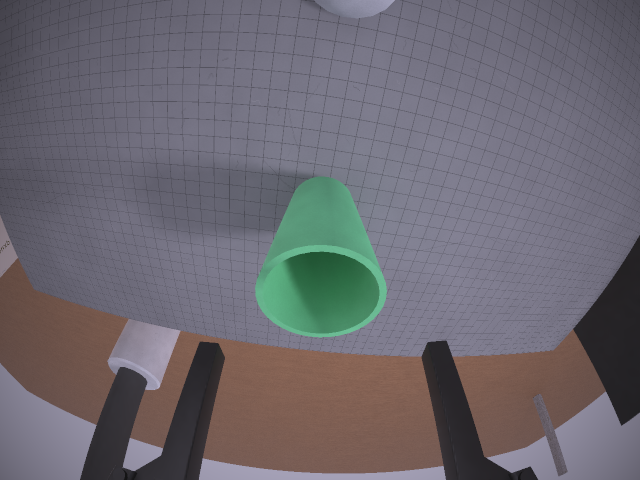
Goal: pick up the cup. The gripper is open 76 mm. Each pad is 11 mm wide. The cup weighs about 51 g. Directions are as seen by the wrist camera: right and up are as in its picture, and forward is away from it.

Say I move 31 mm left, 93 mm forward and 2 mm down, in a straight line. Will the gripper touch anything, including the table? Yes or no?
Yes

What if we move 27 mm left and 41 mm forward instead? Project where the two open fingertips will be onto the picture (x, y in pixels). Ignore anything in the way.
(197, 320) and (343, 324)

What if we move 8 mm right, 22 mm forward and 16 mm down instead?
(255, 366) and (421, 363)

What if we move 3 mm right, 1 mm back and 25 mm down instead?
(235, 409) and (426, 407)

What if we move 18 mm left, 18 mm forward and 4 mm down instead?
(198, 342) and (370, 346)

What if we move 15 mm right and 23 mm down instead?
(263, 405) and (452, 397)

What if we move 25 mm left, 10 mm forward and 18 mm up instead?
(172, 296) and (356, 300)

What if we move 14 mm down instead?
(225, 384) and (420, 383)

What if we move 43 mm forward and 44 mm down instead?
(252, 396) and (391, 396)
